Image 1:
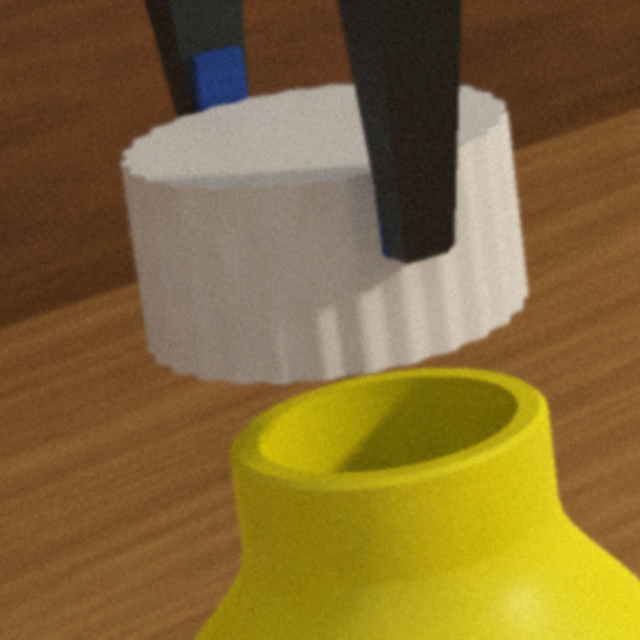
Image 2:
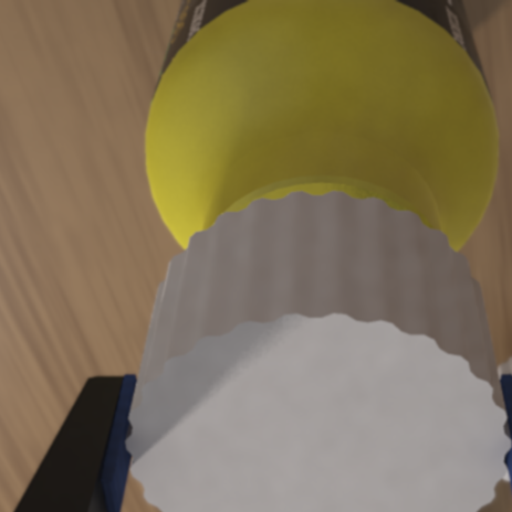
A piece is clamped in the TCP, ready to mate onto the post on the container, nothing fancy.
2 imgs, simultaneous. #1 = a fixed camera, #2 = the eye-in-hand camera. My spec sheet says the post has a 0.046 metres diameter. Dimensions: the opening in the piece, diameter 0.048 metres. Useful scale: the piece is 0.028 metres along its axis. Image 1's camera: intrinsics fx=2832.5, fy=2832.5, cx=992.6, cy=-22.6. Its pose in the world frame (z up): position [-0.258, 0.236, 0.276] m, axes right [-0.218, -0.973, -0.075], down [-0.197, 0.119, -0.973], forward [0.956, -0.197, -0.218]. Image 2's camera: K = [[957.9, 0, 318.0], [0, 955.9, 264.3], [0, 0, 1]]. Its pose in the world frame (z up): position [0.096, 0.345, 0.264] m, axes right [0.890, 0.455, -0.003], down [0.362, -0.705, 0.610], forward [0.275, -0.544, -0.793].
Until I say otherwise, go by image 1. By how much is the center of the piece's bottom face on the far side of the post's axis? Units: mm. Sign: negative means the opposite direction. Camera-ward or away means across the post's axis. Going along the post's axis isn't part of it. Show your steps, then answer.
Image 1: leading end at [340, 315], post at [389, 422]
Image 2: leading end at [319, 328], post at [321, 285]
Let g be the gap along the axis, d the offset away from image 1's camera, and s the offset to the right in image 1
s ≈ -4.9 mm
In image 1 it looks 16.2 mm out along the axis: 0.94 g + 0.34 d = 16.2
In image 2 it looks -0.4 mm across the axis (right is positive): 0.91 d - 0.42 s = -0.4
Solving: g = 18.2 mm, d = -2.7 mm
=> -2.7

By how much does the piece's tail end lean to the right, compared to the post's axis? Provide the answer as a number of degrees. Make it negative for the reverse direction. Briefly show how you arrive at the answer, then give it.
Leading end at [340, 315]
20 mm back along its center line: [323, 183]
If it were straight, that would be at [322, 182]
The difference has a component of 0.2 px to the right
At about 7.22 px/mm, that's 0.2 / 7.22 = 0.0 mm
Its tail end leans asin(0.0 / 20) = 0° that way
=> 0
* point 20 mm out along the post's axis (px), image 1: [372, 293]
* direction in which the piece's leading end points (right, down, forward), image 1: [0.07, 0.97, 0.22]
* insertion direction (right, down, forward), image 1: [0.07, 0.97, 0.22]
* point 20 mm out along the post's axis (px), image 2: [321, 361]
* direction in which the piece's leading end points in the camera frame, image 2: [0.01, -0.61, 0.79]
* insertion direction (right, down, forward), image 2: [0.00, -0.61, 0.79]
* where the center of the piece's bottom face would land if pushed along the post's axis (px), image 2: [319, 260]
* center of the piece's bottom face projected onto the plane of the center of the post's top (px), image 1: [356, 434]

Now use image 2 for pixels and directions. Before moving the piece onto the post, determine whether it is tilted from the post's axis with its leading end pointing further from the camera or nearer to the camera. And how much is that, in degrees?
0°
